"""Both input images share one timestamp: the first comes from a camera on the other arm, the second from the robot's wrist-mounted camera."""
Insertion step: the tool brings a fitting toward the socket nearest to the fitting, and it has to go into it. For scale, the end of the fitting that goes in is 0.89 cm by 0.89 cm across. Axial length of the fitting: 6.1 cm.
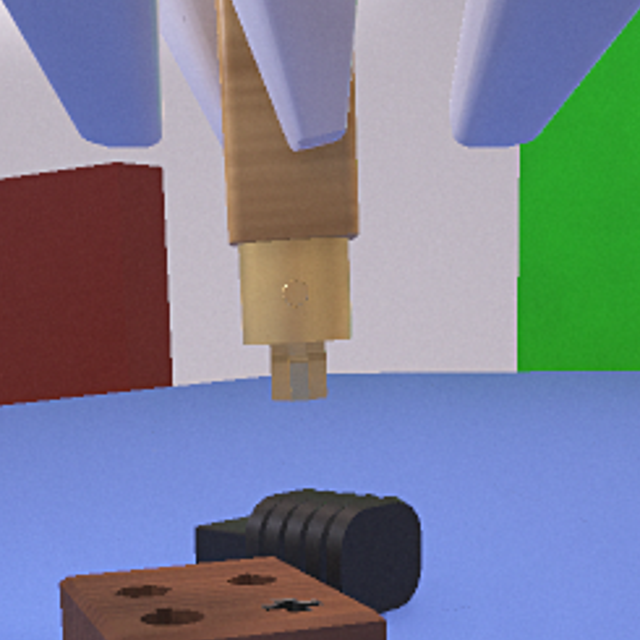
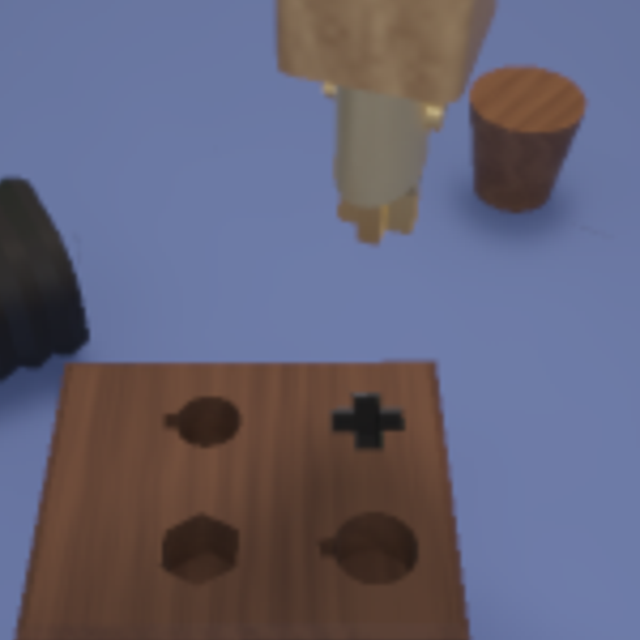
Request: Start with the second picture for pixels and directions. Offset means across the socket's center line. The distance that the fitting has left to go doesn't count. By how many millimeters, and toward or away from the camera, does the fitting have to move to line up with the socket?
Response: 2.3 mm toward the camera.
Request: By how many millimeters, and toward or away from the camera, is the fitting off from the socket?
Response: 2.3 mm away from the camera.
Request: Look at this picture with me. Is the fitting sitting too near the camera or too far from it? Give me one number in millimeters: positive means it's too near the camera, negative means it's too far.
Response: -2.3 mm
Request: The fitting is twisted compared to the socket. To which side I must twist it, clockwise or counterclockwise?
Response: Counterclockwise
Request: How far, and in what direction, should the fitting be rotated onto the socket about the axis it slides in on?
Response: 19 degrees counterclockwise
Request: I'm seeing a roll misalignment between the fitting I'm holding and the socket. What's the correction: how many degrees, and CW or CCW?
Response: 19° CCW
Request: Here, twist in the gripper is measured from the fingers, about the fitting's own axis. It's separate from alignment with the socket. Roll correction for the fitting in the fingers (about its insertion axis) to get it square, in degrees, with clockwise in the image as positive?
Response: -18°
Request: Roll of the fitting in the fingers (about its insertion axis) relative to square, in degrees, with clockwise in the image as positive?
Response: 18°
